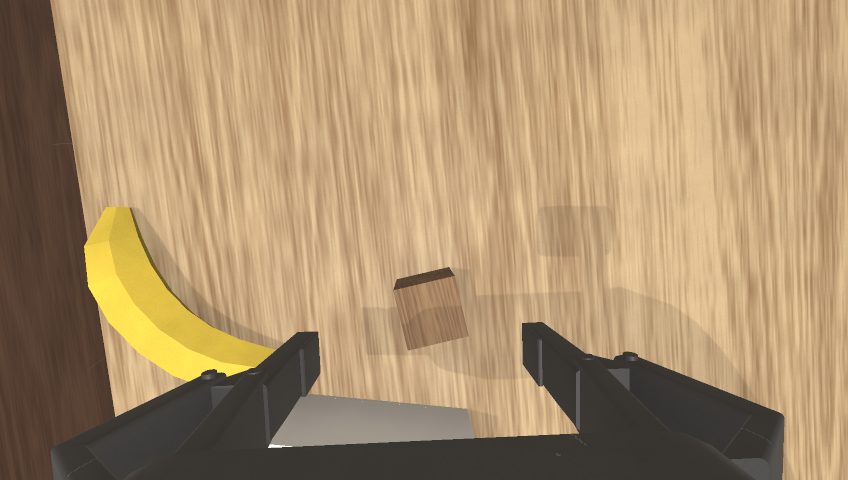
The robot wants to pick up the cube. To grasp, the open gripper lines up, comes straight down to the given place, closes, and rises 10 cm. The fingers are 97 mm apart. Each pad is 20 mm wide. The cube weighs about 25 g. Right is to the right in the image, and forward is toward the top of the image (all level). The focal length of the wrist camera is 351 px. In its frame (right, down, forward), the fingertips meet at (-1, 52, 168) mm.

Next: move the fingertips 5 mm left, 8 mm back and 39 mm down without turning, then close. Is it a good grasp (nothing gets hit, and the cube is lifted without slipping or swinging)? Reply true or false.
true

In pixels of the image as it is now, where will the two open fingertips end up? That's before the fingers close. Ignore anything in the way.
(330, 339) and (494, 333)

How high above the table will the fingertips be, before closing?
21 mm

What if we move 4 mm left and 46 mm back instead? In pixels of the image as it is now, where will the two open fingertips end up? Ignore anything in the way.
(314, 445) and (513, 435)

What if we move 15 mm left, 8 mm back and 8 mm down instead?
(293, 362) and (487, 354)
